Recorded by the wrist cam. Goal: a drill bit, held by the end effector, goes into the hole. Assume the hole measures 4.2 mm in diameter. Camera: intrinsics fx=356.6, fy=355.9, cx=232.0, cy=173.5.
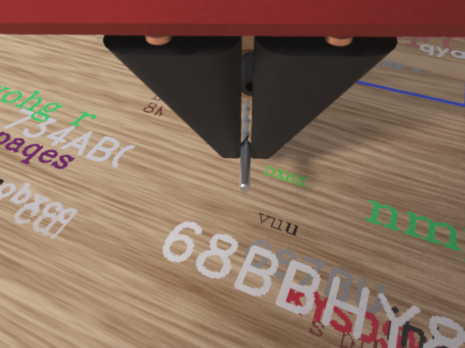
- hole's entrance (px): (250, 87)
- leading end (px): (247, 103)
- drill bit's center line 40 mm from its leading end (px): (245, 171)
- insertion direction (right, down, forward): [0.04, -0.76, 0.65]
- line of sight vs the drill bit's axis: 29°
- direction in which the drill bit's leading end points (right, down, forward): [0.05, -0.64, 0.76]
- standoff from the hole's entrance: 9.7 mm
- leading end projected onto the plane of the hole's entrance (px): (247, 87)
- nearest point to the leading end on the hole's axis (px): (250, 102)
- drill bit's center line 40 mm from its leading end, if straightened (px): (245, 186)
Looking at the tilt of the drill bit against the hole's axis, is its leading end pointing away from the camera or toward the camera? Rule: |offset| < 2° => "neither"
away
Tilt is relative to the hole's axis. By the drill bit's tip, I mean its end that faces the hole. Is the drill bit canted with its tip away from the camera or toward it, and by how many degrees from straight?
Tip away from the camera, 9°
